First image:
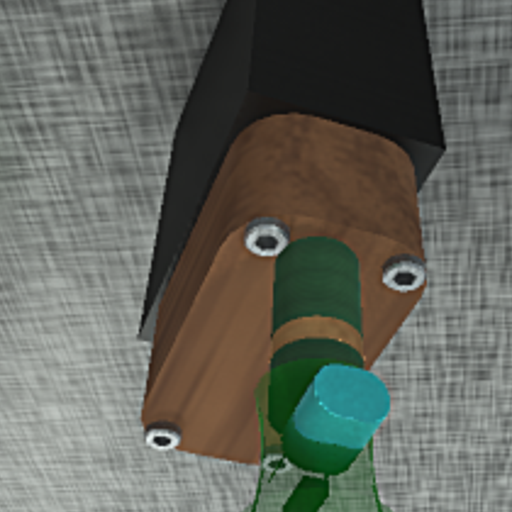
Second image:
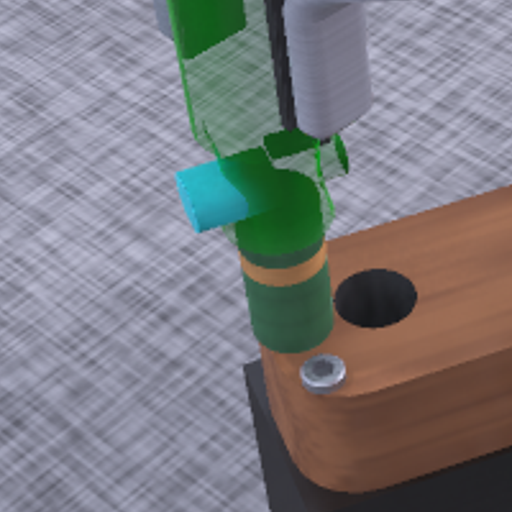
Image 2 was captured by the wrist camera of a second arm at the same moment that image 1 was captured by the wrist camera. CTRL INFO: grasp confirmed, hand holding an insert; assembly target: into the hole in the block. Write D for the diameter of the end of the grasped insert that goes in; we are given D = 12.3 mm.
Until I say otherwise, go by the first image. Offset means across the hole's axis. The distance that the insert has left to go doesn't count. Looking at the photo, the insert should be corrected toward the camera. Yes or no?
No

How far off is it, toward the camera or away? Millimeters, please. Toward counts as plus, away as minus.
+15.3 mm
